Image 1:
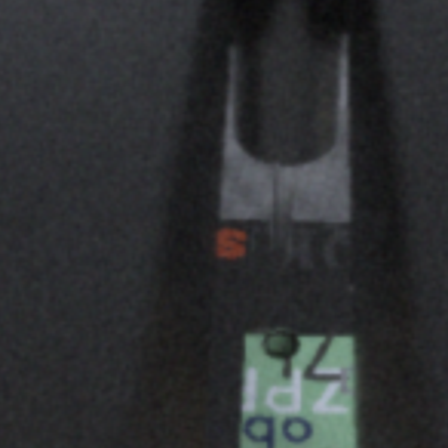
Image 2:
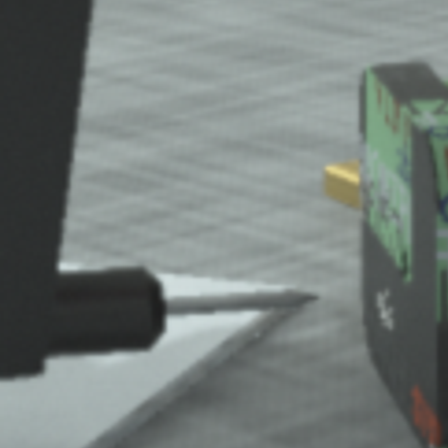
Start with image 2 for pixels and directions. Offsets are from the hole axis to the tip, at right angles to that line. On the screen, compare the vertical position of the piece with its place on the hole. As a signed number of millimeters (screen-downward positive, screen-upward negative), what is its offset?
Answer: +3.2 mm
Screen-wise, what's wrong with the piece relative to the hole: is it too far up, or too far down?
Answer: It's too far down on the screen.
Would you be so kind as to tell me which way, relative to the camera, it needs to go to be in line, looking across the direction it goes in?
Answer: Toward the camera
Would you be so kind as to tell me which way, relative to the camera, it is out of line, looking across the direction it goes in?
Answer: Away from the camera
